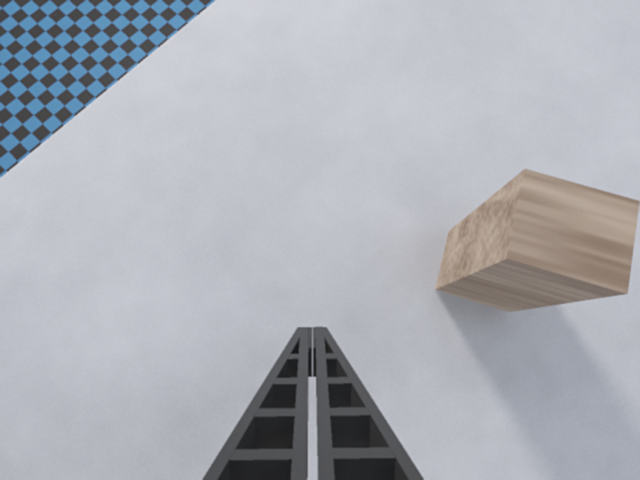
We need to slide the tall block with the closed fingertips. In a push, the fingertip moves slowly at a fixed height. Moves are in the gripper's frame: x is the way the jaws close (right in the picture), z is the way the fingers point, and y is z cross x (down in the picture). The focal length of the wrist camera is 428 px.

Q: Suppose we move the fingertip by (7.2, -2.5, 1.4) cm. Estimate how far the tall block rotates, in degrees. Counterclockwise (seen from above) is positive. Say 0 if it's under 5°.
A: 0

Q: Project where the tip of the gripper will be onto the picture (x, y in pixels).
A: (496, 263)

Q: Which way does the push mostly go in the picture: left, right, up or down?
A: right

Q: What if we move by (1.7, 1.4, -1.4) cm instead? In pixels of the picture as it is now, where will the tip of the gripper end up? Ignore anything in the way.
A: (361, 394)

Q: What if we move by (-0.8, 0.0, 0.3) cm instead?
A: (290, 337)
